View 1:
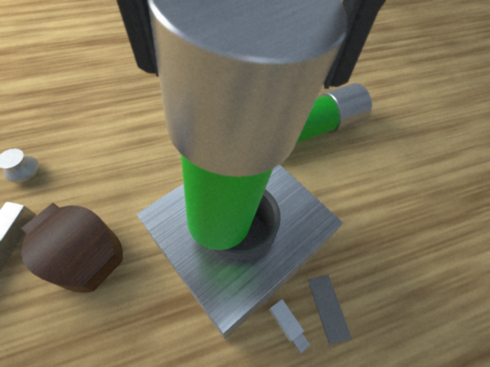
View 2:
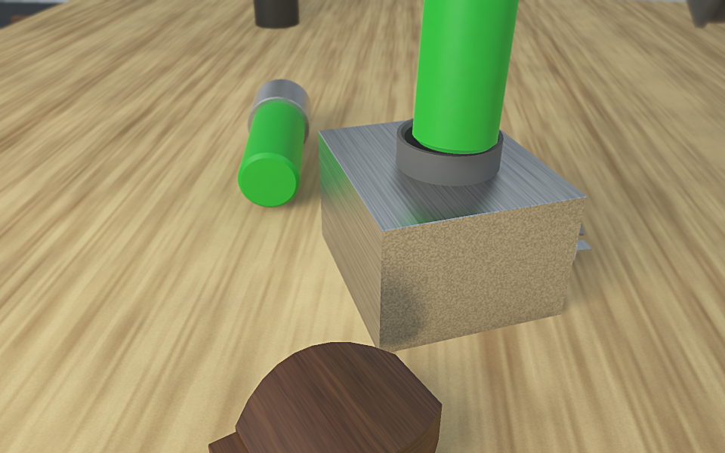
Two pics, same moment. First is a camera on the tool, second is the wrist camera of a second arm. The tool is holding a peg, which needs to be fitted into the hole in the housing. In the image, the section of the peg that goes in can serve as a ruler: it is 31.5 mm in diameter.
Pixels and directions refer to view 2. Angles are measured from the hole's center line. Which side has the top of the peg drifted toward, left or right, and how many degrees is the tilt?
Right, 2°
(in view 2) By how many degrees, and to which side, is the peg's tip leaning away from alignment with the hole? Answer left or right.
2 degrees, left
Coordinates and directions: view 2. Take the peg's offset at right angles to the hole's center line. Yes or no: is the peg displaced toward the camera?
Yes
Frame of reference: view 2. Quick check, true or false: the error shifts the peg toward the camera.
True
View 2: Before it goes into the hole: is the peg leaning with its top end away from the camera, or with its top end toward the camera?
away
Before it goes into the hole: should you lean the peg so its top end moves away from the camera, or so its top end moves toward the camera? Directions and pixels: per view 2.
toward
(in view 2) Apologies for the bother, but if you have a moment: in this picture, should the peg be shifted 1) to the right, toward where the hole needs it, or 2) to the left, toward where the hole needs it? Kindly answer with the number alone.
2
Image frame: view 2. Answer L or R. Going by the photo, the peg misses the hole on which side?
R
